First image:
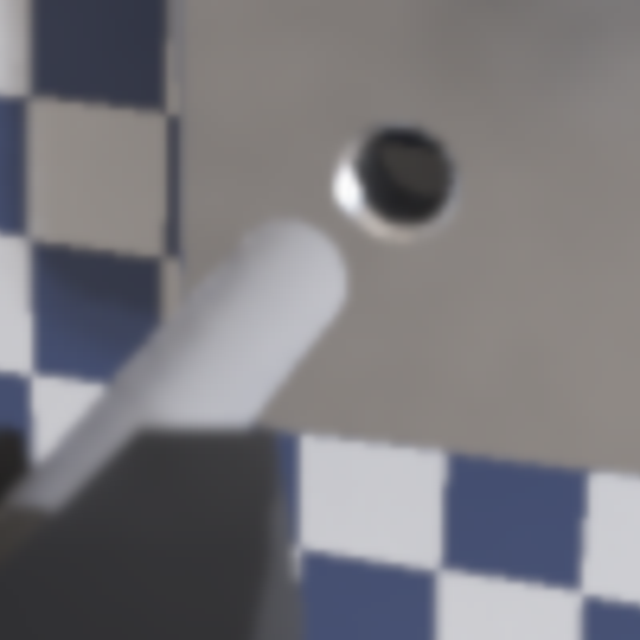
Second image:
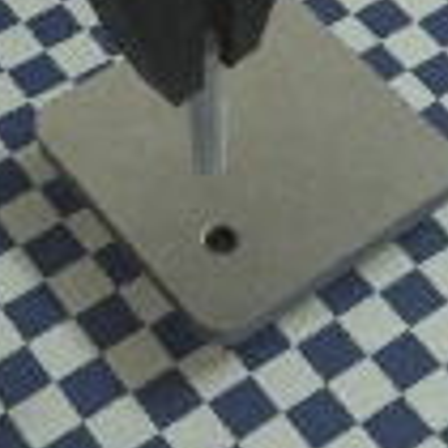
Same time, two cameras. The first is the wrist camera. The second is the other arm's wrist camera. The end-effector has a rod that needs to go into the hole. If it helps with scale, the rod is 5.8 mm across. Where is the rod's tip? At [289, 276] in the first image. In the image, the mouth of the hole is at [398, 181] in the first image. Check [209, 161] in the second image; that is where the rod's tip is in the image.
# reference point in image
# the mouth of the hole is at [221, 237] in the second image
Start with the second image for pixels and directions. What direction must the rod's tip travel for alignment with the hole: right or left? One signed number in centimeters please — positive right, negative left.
0.09
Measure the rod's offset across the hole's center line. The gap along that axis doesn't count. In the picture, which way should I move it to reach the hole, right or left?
right
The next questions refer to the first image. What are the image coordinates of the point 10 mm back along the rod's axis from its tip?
[219, 358]
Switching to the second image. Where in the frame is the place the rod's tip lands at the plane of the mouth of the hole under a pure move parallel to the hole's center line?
[215, 228]
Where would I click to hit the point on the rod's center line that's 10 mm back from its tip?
[206, 125]
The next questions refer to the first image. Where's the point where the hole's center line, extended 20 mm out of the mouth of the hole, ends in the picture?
[283, 317]
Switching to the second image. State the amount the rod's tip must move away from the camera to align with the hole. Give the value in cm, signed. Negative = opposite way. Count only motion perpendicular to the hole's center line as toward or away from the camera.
-0.22
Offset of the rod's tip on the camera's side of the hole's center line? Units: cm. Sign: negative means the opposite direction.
-0.22
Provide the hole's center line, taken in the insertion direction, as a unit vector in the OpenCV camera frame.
[-0.04, 0.53, 0.85]
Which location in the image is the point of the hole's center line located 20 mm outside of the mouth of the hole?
[215, 172]
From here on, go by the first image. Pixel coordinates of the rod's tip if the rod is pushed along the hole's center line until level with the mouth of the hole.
[407, 142]
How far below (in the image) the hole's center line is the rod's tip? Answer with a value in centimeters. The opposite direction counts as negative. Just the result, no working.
-0.23
